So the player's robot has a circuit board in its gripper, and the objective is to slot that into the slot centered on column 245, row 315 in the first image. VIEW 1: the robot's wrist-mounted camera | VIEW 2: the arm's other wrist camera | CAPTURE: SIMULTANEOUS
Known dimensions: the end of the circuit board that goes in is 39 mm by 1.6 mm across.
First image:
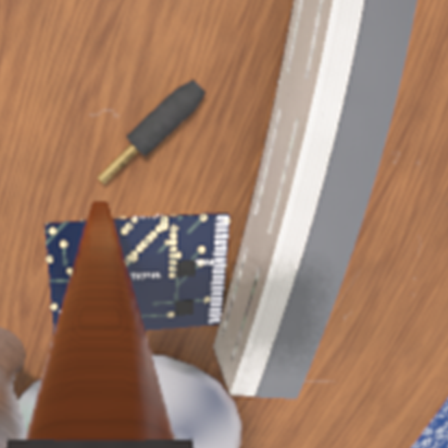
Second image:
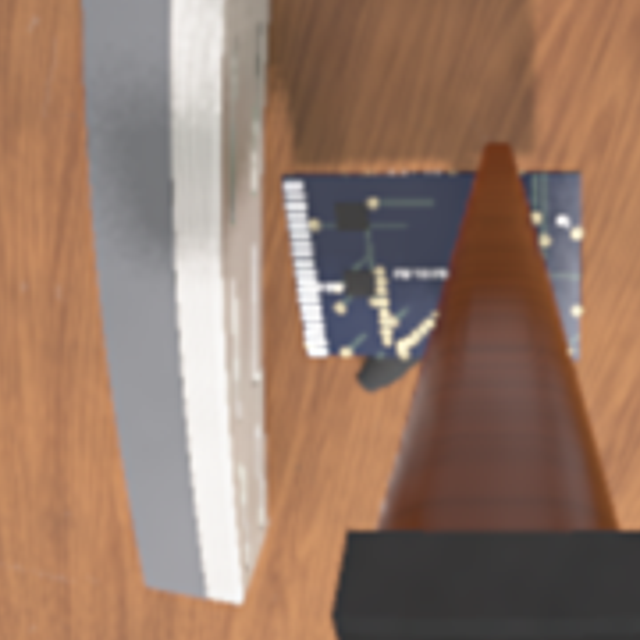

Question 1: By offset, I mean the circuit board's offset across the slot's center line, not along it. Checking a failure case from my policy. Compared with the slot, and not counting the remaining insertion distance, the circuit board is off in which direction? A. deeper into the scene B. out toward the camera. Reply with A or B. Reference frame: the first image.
B
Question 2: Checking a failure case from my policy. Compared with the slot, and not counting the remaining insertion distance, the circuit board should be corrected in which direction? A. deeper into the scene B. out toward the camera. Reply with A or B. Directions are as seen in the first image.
A
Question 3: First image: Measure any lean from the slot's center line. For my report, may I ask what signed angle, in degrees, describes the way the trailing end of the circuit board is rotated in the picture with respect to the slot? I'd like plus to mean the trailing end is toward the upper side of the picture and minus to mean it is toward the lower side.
-10°
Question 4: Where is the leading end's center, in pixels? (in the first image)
(224, 271)
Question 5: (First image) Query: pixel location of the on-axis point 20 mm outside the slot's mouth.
(192, 310)
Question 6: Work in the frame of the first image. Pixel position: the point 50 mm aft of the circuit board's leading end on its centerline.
(66, 281)
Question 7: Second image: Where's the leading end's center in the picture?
(295, 268)
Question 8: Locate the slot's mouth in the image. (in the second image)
(233, 135)
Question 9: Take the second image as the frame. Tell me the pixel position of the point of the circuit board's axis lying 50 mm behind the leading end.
(552, 270)
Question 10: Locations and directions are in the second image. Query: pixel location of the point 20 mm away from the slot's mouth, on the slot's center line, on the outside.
(330, 145)
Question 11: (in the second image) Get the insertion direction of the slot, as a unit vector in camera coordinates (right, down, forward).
[-0.99, -0.13, -0.04]
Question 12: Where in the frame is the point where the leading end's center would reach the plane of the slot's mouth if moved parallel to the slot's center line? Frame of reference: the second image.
(216, 257)
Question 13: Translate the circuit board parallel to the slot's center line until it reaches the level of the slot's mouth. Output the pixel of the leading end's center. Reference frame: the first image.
(271, 276)
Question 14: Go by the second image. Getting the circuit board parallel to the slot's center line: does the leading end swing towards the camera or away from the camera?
towards
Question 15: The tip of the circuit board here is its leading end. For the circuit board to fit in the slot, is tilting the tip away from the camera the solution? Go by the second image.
No
